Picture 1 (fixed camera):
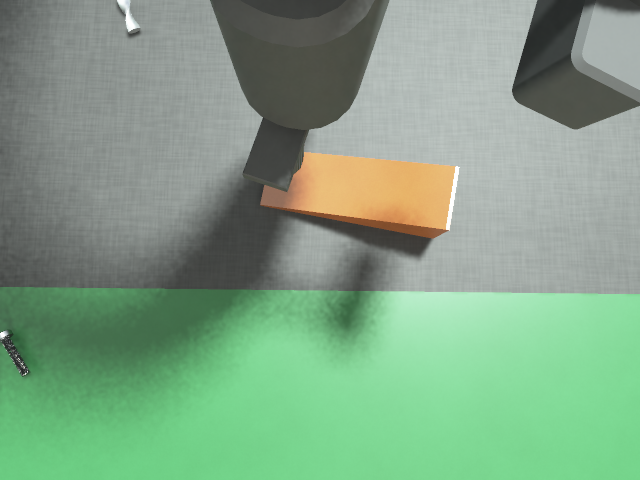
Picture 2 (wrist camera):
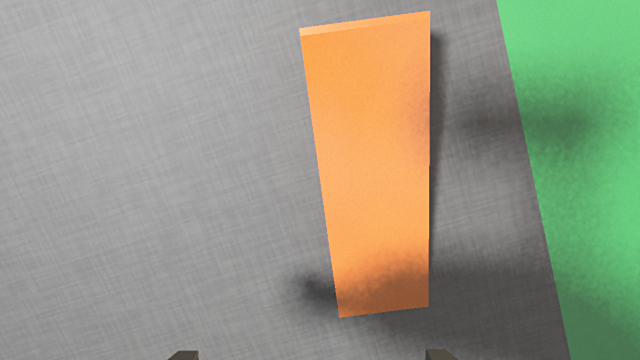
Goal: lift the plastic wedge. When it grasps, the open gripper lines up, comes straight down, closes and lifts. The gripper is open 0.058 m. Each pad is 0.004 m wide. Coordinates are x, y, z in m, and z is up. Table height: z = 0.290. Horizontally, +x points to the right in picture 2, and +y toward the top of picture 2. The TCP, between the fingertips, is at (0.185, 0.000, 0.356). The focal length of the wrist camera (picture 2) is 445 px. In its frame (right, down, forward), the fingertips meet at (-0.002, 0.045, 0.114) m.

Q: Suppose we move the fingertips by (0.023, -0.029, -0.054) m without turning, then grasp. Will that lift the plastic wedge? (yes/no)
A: no

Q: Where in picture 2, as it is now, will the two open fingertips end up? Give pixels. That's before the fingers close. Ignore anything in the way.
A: (297, 333) and (445, 332)

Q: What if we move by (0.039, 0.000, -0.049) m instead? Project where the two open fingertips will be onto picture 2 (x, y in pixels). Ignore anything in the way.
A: (339, 270) and (497, 270)

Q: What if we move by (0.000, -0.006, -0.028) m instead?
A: (221, 318) and (403, 317)
